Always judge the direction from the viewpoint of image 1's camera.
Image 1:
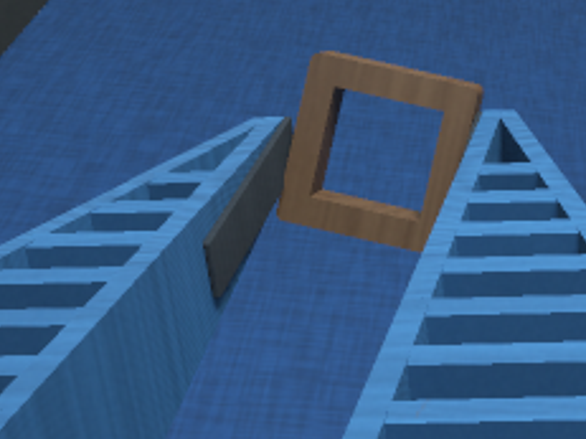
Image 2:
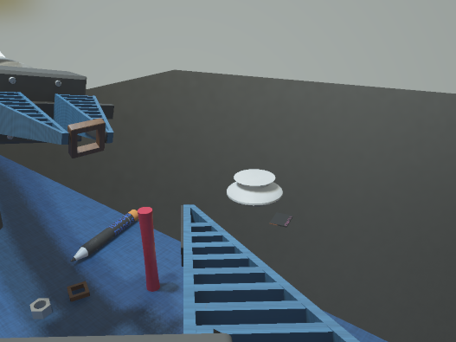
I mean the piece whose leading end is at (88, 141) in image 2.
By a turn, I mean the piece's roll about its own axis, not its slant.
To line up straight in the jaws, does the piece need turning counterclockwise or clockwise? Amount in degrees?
Counterclockwise, 14 degrees
